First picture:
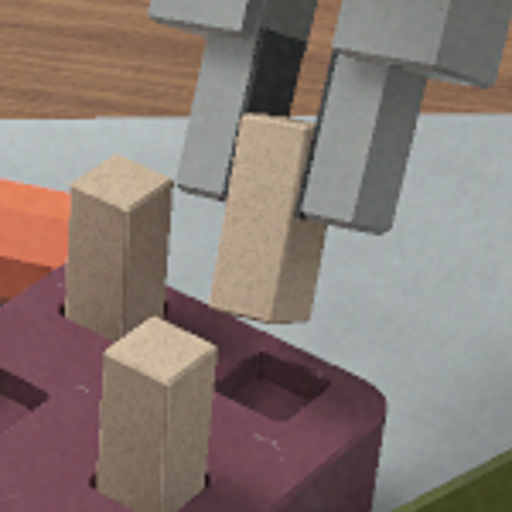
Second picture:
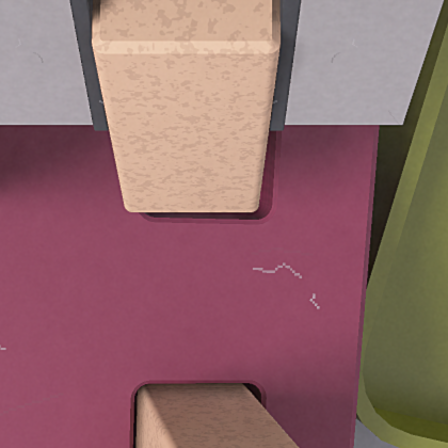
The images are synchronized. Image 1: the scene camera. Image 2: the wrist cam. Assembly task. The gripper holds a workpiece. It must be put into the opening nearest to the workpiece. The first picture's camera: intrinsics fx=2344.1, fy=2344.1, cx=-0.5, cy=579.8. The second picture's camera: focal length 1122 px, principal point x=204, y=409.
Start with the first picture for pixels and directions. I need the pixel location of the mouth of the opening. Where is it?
x=271, y=384
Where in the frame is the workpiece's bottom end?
x=258, y=316
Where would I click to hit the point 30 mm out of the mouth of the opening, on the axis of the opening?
x=286, y=251
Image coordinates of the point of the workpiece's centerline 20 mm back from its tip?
x=278, y=208
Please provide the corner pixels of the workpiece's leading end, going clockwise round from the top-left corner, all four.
x=211, y=309, x=247, y=307, x=306, y=322, x=270, y=324
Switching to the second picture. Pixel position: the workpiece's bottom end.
x=191, y=151
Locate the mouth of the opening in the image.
x=209, y=149
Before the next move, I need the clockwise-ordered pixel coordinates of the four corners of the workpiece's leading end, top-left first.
x=132, y=94, x=251, y=94, x=252, y=208, x=130, y=208
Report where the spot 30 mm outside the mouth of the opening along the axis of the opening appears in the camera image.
x=268, y=164
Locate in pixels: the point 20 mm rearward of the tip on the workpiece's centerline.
x=189, y=62
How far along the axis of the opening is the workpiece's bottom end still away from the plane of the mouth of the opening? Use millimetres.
13 mm
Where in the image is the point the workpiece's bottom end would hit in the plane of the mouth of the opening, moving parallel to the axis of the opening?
x=172, y=145
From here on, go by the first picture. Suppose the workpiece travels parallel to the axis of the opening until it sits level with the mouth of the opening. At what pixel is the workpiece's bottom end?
x=252, y=374
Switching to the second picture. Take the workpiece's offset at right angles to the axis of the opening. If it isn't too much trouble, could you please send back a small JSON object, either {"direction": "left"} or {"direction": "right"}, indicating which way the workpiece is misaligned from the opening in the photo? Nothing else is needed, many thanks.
{"direction": "left"}
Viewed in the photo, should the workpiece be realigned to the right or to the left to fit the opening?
Right
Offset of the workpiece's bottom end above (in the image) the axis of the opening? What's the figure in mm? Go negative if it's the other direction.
0
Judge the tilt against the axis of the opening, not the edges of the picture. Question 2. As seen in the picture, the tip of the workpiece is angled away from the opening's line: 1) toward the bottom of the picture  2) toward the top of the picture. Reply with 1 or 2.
1
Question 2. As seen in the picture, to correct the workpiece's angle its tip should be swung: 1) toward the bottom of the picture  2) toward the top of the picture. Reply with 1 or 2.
2
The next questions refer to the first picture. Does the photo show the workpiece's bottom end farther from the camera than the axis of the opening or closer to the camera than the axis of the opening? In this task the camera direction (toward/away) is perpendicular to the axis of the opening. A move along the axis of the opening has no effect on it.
Farther
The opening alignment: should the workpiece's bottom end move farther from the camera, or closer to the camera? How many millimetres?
3 mm closer
